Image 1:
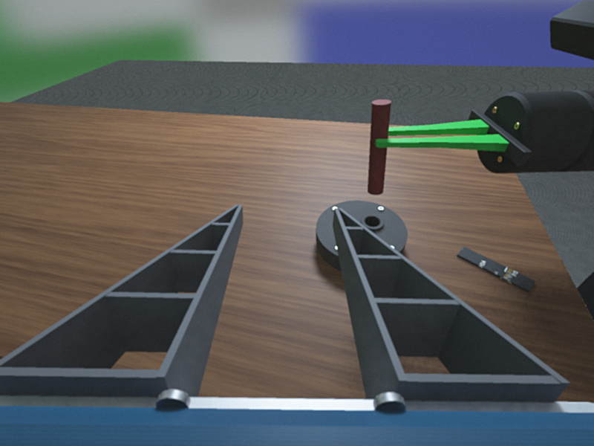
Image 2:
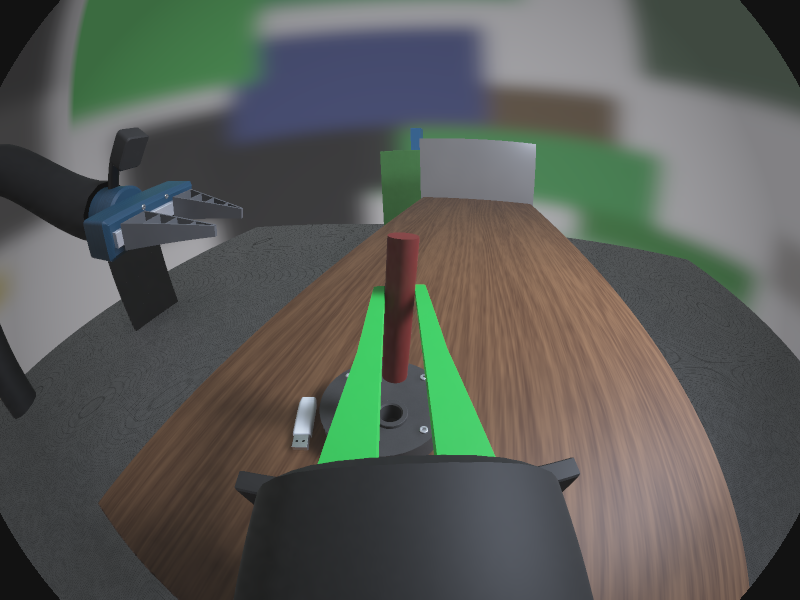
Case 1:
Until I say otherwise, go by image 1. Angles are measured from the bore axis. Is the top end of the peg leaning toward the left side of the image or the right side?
Left side

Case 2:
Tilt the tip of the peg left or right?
Left

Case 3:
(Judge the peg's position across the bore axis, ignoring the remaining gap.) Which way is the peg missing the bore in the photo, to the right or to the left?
It's missing it to the left.

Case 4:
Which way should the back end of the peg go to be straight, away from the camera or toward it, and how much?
Toward the camera, 4 degrees.

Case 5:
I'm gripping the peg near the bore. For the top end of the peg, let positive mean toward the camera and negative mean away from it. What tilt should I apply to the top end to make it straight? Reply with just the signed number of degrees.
4

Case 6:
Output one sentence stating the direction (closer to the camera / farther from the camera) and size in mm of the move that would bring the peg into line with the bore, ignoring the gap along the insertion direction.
Move it 4.4 mm closer to the camera.

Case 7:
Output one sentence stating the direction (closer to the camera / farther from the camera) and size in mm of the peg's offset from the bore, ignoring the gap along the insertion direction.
The peg is 4.4 mm farther from the camera.
